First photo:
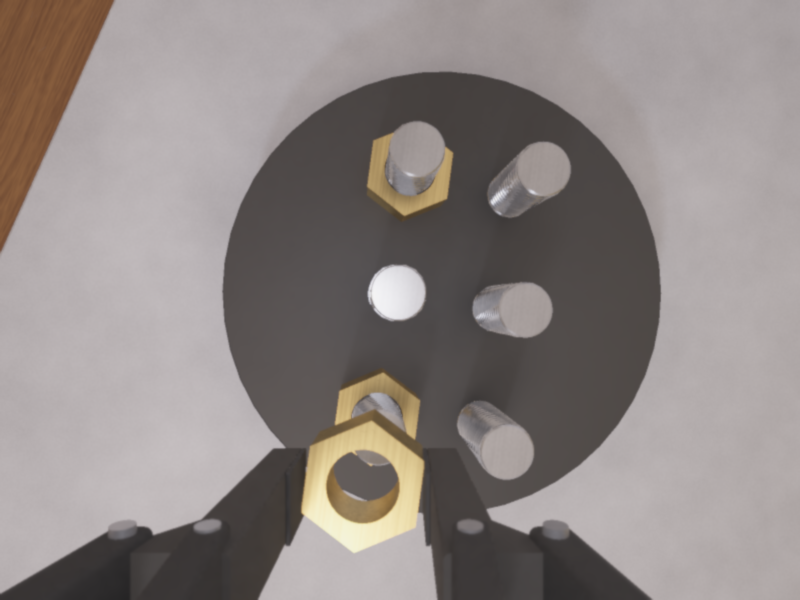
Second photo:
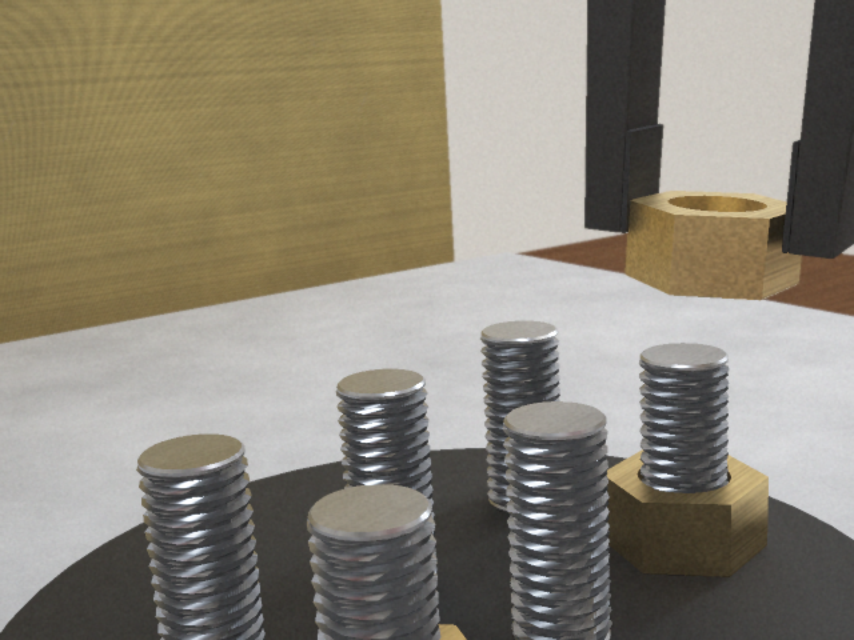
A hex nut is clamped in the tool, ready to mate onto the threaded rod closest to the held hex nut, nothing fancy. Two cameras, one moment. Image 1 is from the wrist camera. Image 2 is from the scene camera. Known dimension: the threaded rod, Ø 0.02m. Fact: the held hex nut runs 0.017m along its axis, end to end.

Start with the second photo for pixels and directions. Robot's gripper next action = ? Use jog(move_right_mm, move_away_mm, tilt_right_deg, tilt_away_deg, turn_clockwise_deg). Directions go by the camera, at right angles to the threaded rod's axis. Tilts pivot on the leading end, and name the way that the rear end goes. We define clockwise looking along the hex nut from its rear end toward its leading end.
jog(-5.7, -3.3, -4, 1, 0)
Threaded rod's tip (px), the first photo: [379, 437]
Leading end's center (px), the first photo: [367, 467]
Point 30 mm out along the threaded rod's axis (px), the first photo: [382, 464]
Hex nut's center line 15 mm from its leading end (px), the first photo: [363, 484]
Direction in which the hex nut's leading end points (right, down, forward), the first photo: [0.00, 0.00, 1.00]
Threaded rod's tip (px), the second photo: [683, 353]
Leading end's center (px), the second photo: [710, 280]
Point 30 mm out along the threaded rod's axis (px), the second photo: [683, 219]
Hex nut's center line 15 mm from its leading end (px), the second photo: [716, 212]
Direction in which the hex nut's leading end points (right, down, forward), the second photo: [-0.01, 0.96, 0.27]
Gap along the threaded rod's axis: 15.9 mm
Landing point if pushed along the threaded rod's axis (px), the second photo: [710, 349]
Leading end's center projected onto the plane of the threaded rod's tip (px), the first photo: [366, 452]
